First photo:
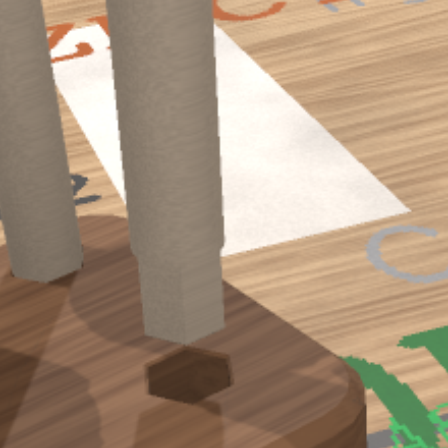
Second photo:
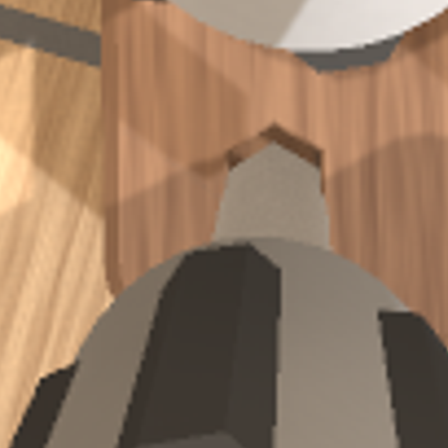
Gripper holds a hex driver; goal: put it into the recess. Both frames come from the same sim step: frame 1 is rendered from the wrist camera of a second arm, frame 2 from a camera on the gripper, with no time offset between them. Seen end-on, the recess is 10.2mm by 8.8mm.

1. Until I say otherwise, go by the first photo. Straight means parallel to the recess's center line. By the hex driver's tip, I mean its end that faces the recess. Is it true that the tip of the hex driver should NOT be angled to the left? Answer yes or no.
yes

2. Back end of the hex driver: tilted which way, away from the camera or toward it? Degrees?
Toward the camera, 1.8°

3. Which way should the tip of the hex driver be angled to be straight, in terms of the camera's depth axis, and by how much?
Toward the camera, 1.8°

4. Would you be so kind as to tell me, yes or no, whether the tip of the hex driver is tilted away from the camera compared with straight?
Yes
